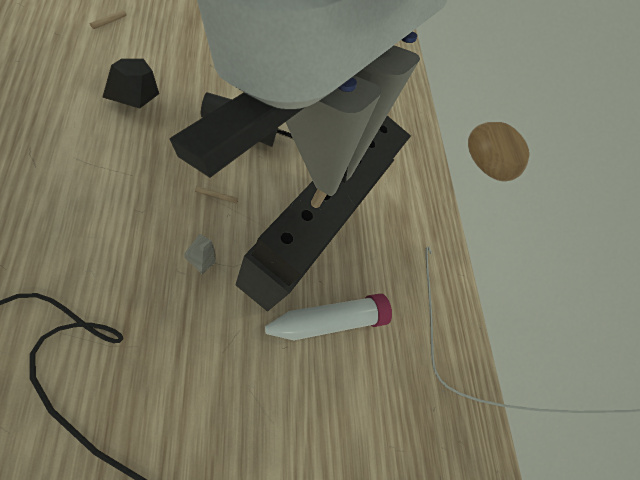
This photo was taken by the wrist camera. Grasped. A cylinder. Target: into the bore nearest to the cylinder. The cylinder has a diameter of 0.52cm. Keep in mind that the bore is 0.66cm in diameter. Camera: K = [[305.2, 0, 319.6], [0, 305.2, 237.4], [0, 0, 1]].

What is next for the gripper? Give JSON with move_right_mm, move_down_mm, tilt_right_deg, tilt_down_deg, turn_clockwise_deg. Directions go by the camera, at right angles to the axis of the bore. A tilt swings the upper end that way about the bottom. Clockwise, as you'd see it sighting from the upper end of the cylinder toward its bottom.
{"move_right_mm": -0.9, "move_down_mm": 1.0, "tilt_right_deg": 1, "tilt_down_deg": 3, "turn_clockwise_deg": 0}
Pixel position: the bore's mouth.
(307, 215)
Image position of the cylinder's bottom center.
(315, 203)
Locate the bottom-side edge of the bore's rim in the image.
(307, 220)
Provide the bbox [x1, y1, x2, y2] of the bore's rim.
[301, 209, 312, 220]
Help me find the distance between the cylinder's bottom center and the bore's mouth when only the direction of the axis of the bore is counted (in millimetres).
13.1 mm
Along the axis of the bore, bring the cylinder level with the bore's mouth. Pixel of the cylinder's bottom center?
(308, 213)
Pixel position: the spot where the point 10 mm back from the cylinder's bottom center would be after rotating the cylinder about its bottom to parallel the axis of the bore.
(321, 194)
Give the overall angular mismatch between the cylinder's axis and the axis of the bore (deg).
3°
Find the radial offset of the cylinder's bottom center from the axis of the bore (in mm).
1.3 mm
